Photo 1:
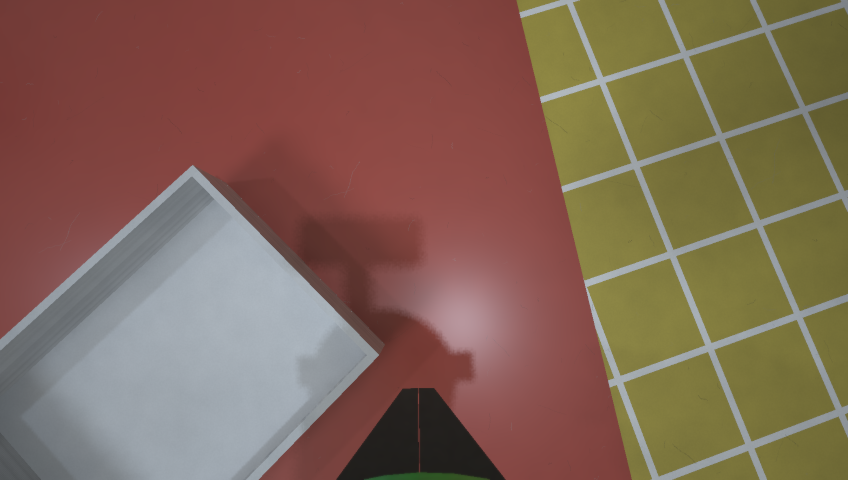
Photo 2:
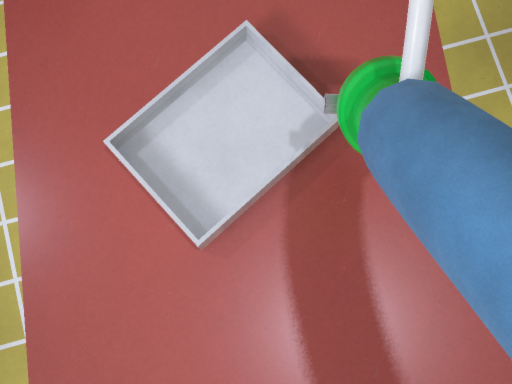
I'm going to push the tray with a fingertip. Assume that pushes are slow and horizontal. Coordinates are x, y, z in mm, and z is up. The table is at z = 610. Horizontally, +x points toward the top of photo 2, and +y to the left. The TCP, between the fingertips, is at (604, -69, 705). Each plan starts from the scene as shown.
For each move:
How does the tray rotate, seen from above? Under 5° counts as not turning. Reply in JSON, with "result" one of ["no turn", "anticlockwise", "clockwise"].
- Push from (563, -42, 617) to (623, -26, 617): {"result": "anticlockwise"}
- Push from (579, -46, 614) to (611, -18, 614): {"result": "anticlockwise"}
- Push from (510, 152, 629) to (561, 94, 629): {"result": "no turn"}
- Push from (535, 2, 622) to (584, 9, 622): {"result": "anticlockwise"}
